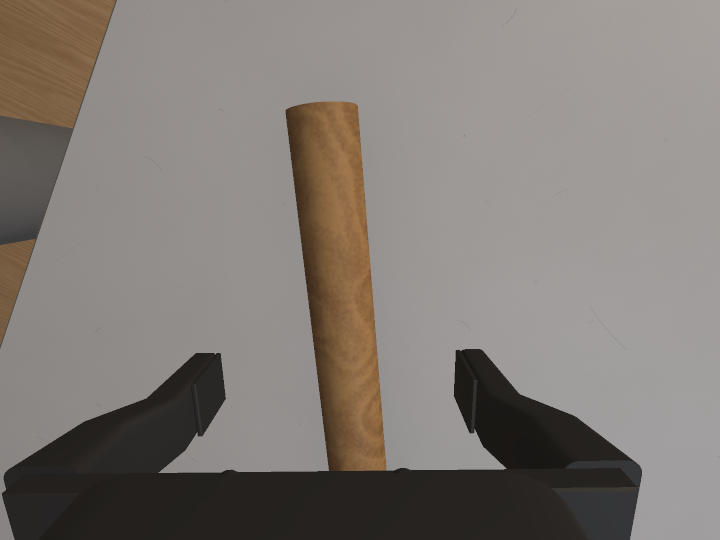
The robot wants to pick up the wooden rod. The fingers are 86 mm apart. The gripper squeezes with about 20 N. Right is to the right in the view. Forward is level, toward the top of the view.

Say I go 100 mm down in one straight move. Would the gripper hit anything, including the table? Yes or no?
Yes
